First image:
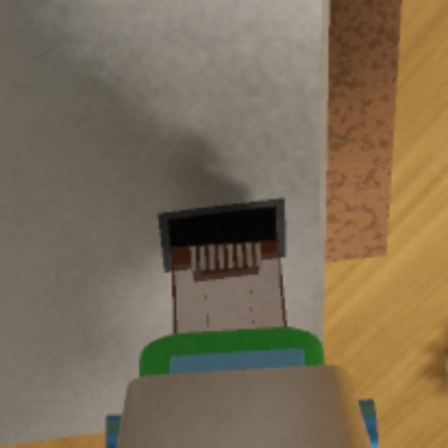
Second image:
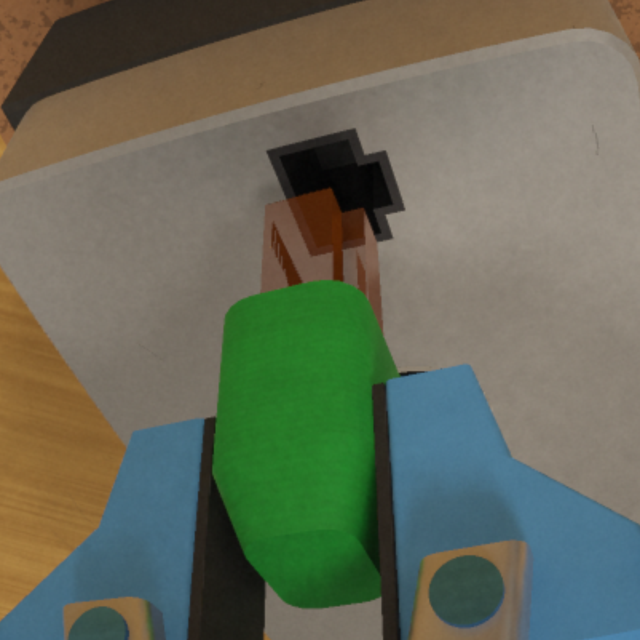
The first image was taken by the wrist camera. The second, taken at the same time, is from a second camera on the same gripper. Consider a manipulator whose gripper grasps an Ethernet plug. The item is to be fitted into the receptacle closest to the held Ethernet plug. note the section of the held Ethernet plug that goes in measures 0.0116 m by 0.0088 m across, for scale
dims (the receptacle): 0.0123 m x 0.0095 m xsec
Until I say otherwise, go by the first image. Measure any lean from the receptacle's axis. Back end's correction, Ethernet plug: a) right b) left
a
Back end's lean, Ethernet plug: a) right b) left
b
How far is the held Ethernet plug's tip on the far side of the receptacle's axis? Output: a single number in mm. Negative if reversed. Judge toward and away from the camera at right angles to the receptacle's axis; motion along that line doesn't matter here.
-1
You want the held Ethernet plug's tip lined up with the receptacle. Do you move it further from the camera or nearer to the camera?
further
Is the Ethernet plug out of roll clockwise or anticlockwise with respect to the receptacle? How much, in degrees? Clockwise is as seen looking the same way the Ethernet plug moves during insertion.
0°
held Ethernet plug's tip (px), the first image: (226, 263)
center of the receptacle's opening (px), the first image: (223, 235)
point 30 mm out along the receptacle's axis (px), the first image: (263, 440)
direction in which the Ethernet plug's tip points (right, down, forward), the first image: [-0.08, -0.79, 0.60]
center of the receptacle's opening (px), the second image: (331, 195)
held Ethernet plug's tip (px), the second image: (316, 237)
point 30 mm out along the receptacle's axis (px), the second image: (318, 416)
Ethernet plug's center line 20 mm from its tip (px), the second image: (317, 398)
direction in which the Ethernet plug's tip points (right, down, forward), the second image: [0.00, -0.77, 0.64]
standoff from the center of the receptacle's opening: 6 mm
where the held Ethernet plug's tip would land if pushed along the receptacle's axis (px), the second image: (319, 201)
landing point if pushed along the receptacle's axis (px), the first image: (219, 226)
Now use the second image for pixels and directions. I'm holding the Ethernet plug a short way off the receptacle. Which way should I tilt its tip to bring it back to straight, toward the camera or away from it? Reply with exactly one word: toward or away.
away
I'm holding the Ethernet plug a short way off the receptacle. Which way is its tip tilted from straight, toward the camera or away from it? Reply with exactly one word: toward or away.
toward
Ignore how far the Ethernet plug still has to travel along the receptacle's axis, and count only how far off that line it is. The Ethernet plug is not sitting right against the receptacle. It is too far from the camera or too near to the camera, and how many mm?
Too far from the camera, by 1 mm.
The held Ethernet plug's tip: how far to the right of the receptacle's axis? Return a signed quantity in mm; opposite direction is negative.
-1
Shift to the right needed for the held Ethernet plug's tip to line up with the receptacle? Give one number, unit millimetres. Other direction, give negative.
1
